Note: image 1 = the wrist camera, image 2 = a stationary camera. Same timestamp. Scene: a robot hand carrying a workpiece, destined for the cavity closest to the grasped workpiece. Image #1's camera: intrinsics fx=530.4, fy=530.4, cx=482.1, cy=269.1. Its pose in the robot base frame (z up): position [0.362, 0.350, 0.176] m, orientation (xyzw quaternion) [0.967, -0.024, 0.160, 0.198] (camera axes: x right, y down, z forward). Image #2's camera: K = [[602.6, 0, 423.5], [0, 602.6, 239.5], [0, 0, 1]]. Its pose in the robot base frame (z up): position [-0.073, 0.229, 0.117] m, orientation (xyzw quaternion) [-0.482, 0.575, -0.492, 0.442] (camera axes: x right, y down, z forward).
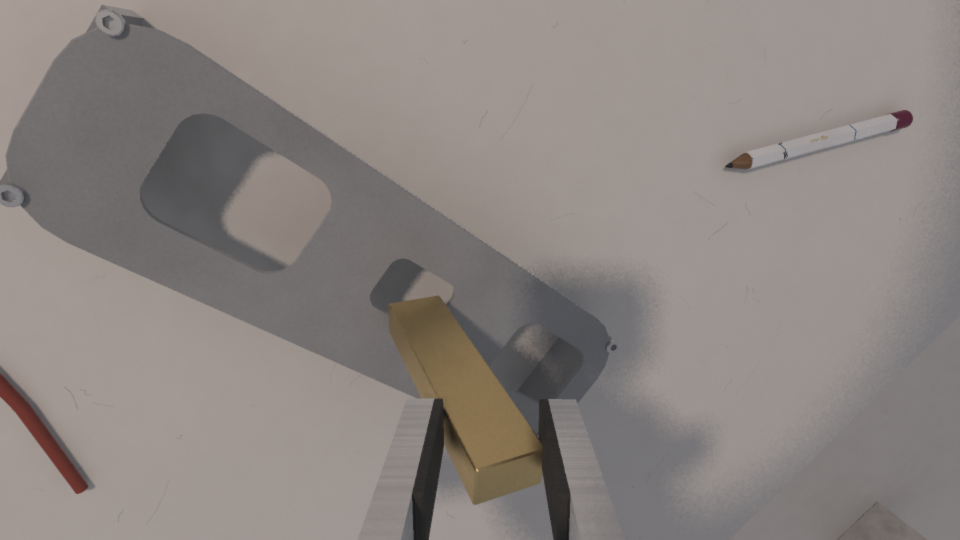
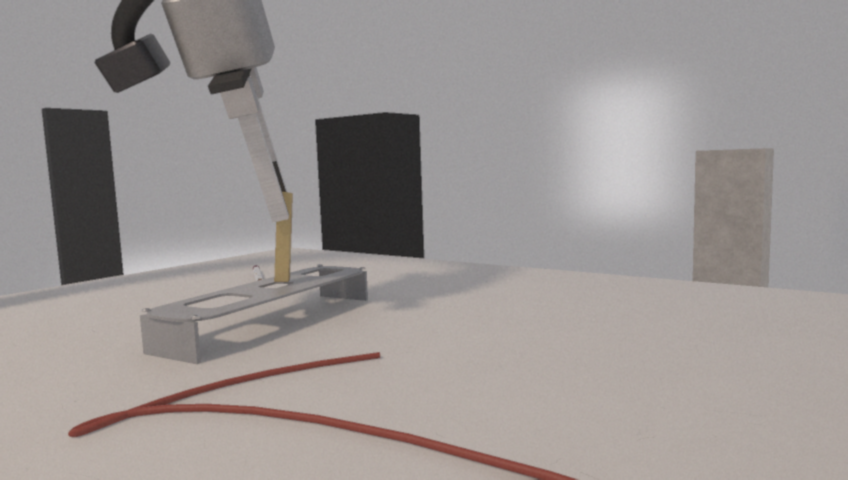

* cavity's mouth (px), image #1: (413, 295)
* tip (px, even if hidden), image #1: (414, 313)
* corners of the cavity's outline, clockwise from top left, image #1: (398, 253), (460, 290), (427, 335), (363, 301)
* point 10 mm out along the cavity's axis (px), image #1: (420, 310)
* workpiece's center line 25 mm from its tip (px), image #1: (441, 360)
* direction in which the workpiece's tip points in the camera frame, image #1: [-0.40, -0.44, 0.80]
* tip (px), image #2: (282, 280)
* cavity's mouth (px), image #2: (276, 284)
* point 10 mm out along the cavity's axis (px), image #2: (275, 271)
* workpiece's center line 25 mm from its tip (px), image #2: (283, 248)
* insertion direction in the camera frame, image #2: [0.03, 0.99, 0.13]
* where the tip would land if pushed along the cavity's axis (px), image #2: (282, 284)
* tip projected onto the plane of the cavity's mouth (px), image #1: (412, 309)
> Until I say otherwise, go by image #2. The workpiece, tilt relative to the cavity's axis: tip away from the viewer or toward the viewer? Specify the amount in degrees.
toward, 5°
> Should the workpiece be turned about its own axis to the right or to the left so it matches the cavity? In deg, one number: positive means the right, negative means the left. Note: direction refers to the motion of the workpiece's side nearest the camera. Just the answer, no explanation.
-37
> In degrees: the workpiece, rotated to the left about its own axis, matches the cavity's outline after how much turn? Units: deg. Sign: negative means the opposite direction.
37
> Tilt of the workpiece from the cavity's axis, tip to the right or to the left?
left
